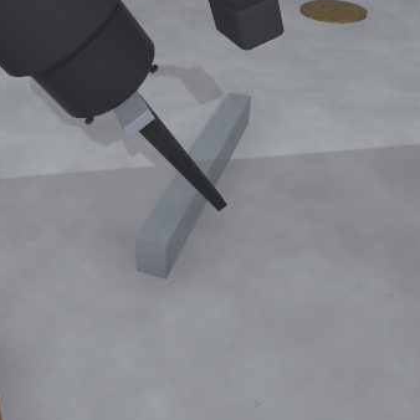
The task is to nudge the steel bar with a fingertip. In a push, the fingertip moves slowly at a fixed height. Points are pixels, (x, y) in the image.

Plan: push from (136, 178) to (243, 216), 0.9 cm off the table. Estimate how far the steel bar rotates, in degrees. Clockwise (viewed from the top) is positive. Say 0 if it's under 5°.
-28
